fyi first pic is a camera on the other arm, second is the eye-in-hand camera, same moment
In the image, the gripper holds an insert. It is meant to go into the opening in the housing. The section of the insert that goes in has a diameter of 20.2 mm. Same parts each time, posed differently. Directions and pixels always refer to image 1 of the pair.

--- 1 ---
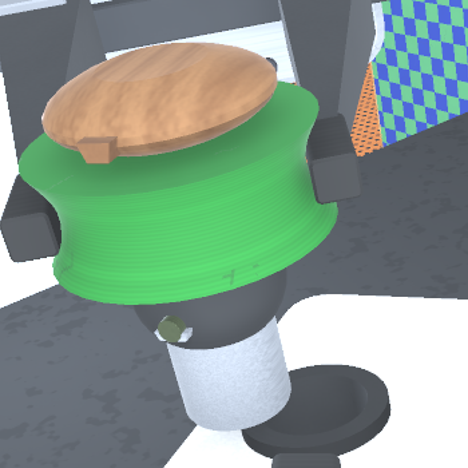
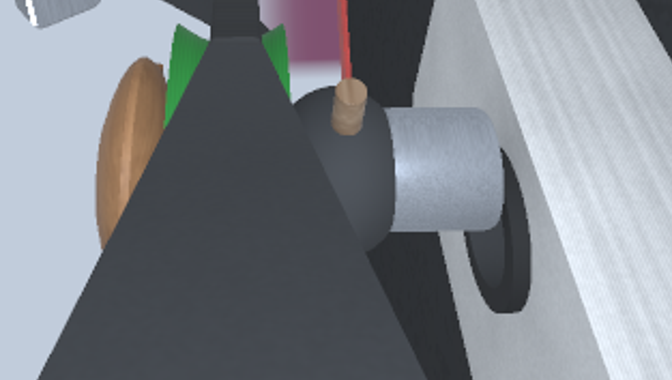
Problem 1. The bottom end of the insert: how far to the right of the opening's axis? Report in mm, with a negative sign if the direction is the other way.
-13.4
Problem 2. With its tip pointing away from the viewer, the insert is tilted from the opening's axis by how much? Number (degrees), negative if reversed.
1

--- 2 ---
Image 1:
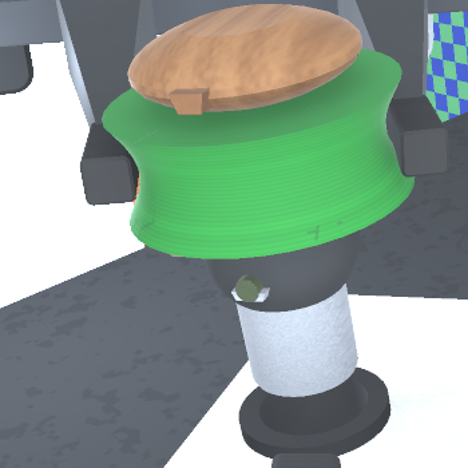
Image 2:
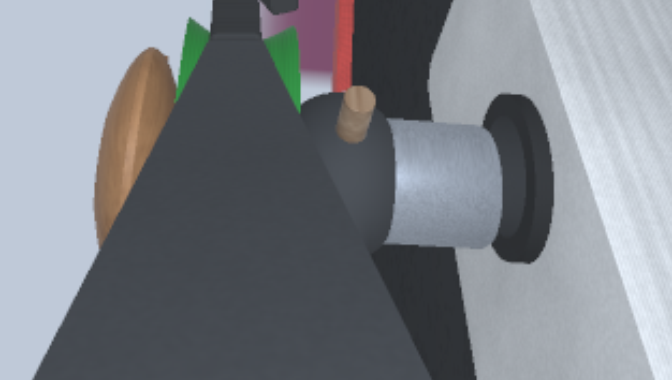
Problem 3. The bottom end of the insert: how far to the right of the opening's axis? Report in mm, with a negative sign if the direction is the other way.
-0.2
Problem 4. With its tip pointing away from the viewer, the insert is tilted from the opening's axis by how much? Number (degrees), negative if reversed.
0
